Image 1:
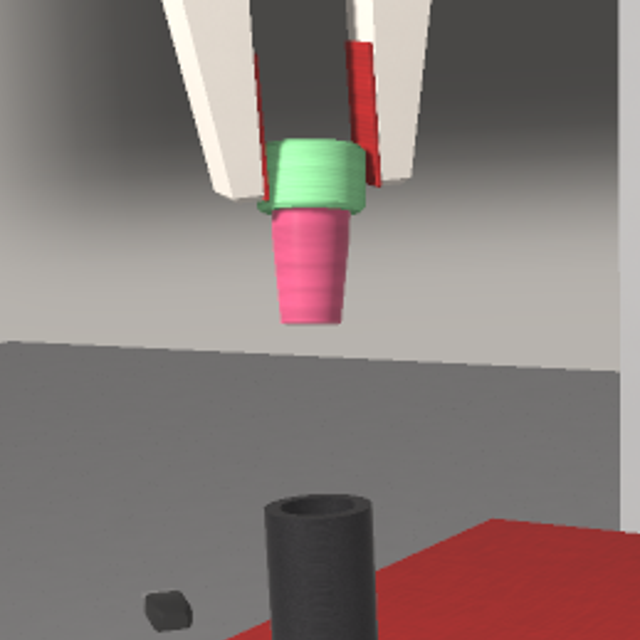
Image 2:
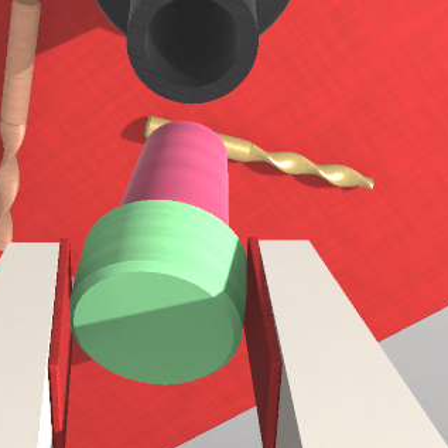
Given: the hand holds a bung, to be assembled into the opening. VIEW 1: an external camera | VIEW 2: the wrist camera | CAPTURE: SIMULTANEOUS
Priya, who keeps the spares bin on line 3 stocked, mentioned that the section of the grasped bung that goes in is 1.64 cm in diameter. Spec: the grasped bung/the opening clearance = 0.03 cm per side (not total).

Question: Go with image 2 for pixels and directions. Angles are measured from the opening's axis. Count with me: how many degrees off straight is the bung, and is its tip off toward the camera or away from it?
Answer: 8 degrees, toward the camera.
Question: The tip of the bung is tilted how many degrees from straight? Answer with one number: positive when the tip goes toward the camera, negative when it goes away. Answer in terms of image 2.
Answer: +8°
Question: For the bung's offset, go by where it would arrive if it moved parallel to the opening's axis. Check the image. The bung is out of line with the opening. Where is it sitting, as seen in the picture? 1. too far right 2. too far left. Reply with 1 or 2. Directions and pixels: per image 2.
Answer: 2
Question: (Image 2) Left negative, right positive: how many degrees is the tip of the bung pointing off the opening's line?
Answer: 6°
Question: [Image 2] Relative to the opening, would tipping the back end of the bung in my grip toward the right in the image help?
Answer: Yes
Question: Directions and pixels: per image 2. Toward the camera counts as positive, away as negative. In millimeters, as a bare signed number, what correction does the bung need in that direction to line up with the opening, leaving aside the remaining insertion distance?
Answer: 0.7
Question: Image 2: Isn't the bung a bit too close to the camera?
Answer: No
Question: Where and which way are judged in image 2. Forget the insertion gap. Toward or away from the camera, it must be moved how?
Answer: Toward the camera
